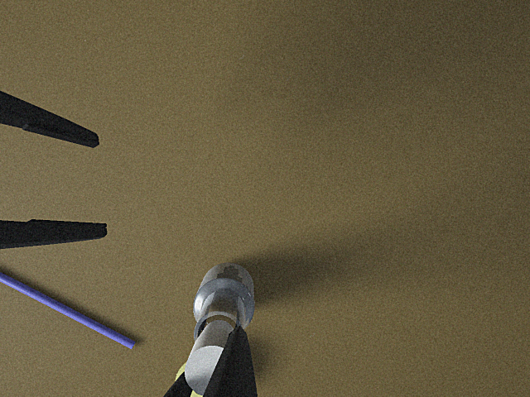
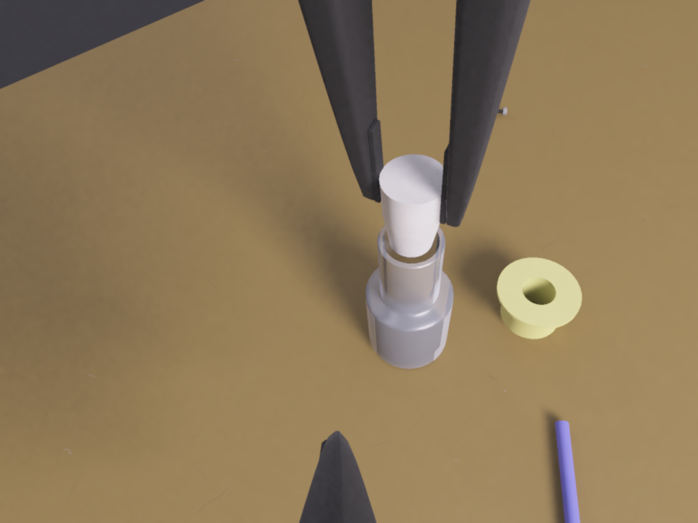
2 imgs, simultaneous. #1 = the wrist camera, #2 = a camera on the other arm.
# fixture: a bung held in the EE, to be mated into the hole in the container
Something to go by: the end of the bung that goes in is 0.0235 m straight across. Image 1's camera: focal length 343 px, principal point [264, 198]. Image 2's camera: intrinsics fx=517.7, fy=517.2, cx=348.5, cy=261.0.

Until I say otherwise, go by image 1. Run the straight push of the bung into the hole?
Yes. It's lined up and straight, so guide it straight in.
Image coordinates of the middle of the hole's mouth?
[218, 335]
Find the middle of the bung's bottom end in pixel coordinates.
[218, 335]
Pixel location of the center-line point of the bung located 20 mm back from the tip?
[215, 353]
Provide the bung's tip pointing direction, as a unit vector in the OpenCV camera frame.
[-0.04, -0.06, 1.00]
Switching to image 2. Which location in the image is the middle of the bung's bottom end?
[410, 239]
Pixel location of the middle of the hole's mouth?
[411, 240]
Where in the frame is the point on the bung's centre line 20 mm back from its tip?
[412, 208]
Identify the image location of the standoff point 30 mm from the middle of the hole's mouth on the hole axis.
[412, 191]
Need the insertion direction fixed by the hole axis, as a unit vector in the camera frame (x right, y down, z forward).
[0.08, 0.57, 0.82]
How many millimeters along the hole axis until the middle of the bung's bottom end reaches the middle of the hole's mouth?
0.2 mm
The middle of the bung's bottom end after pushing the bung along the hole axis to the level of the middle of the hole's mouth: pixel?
[410, 239]
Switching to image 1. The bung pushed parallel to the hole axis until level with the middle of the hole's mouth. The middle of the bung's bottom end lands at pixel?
[218, 335]
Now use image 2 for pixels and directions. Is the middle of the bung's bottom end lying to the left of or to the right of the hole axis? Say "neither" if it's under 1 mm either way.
neither
